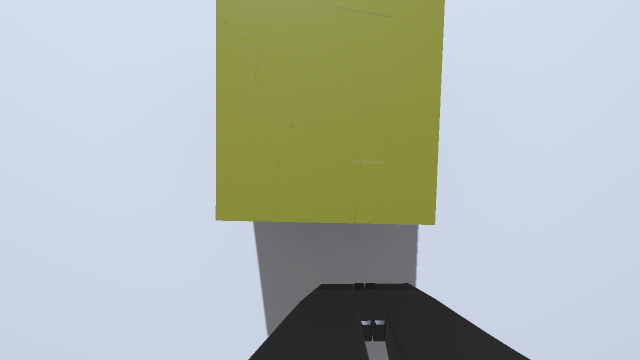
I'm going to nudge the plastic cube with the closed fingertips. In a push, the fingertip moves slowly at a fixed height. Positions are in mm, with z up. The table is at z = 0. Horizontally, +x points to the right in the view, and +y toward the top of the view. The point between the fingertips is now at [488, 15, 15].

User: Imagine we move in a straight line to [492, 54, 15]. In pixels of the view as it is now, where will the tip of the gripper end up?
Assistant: [381, 110]

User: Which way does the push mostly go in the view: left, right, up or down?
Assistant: up

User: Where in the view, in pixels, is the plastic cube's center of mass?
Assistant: [325, 118]

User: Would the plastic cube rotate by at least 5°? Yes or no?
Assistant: Yes

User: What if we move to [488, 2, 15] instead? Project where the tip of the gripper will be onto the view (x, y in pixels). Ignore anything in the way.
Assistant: [363, 350]

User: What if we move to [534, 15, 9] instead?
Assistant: [559, 281]
